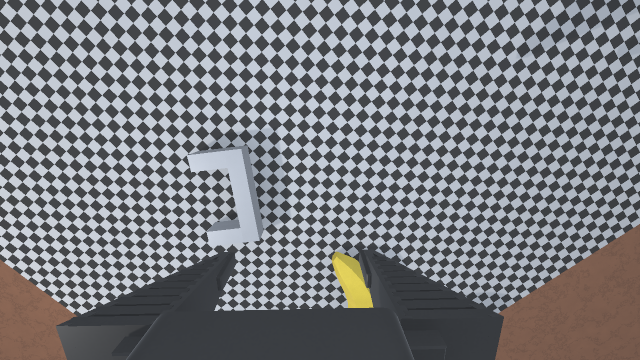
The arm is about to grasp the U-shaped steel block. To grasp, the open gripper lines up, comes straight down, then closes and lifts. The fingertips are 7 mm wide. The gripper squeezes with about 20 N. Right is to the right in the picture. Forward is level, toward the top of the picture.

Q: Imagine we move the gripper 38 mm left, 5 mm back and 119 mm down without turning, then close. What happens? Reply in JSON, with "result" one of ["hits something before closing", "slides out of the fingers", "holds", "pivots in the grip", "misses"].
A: {"result": "holds"}
